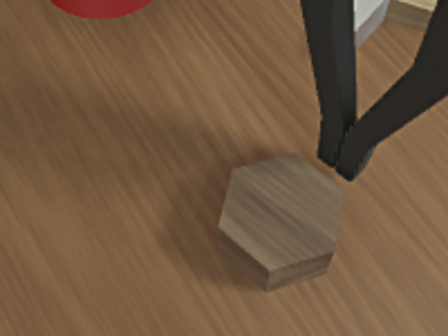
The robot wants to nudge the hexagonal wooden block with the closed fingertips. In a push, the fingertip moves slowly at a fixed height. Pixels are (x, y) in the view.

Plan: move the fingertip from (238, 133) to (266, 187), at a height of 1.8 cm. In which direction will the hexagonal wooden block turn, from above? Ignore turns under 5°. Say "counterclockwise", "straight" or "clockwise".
straight
